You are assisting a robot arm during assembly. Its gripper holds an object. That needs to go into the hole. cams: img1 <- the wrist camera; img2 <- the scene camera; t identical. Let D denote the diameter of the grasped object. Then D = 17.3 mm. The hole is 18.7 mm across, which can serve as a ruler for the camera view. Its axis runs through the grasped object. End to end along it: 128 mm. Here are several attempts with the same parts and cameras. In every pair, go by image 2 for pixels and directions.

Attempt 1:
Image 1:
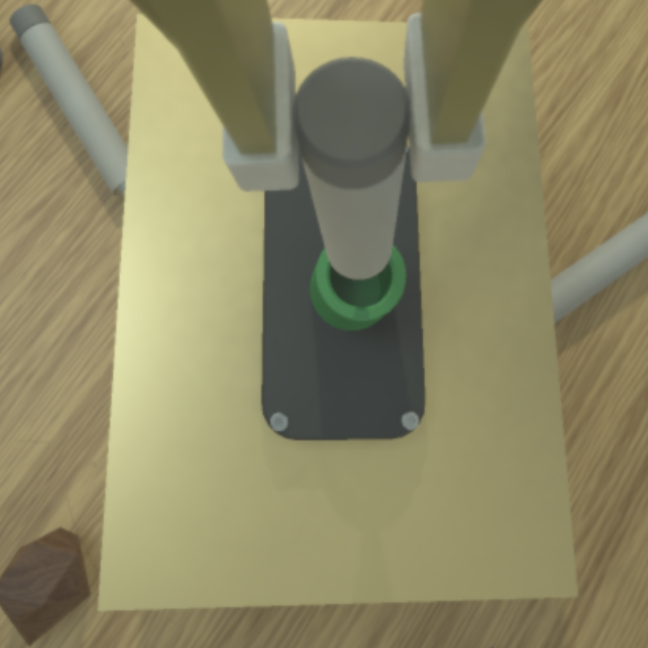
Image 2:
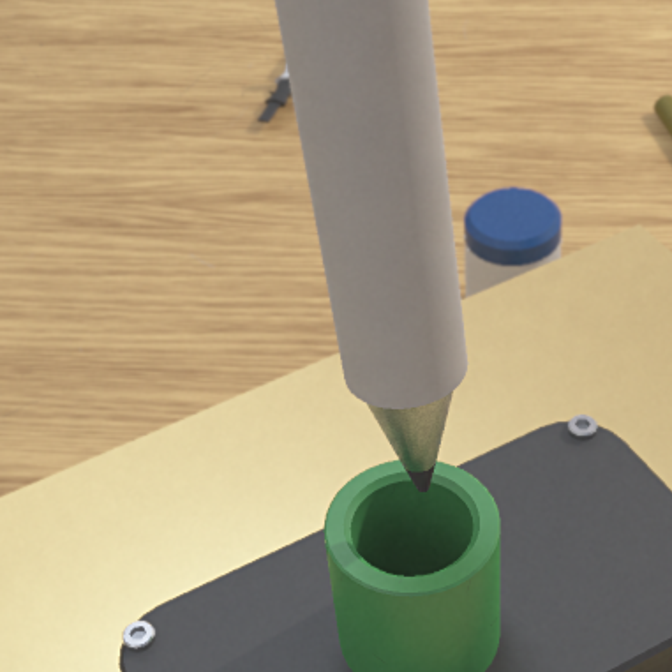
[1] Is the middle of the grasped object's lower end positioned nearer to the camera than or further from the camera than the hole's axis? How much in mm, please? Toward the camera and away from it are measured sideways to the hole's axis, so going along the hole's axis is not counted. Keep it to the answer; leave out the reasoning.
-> 2 mm further
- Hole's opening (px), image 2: [411, 522]
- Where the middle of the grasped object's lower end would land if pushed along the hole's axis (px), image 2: [424, 510]
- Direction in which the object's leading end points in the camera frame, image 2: [0.14, 0.76, 0.64]

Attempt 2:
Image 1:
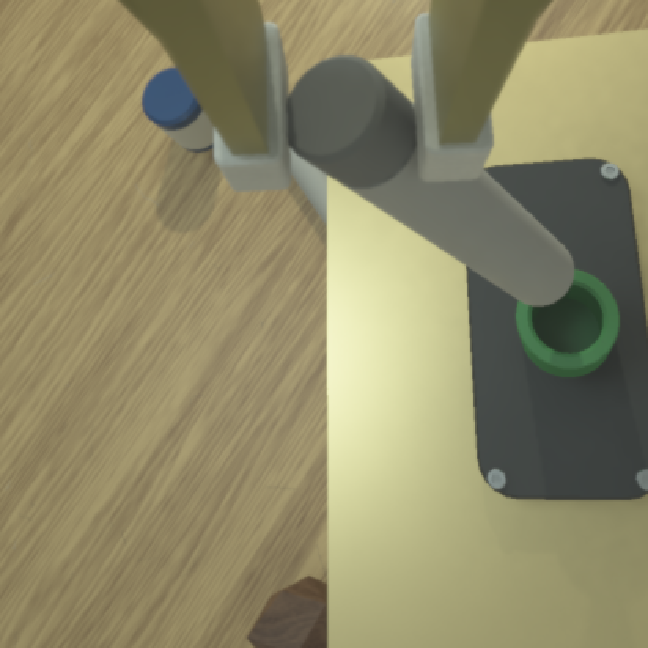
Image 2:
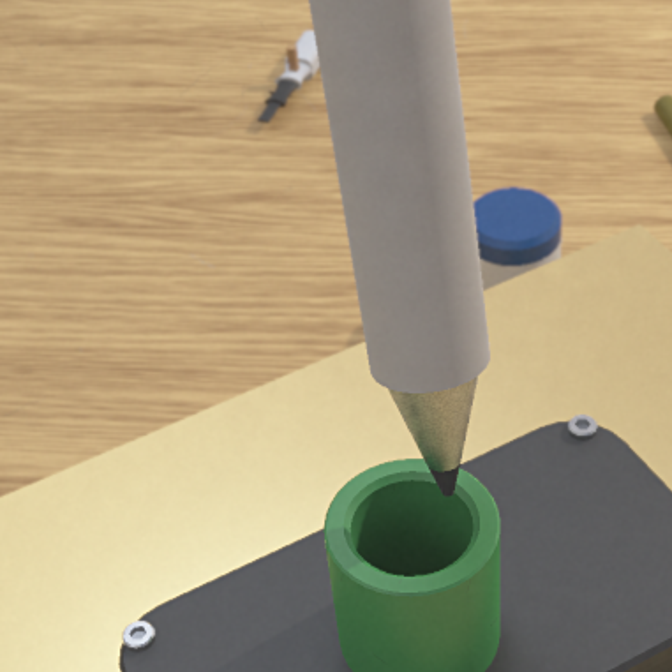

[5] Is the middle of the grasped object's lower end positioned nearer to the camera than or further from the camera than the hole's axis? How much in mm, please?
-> 3 mm further
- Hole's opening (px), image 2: [411, 522]
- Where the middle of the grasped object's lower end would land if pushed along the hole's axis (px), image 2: [448, 503]
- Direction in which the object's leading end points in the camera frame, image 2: [0.15, 0.85, 0.51]
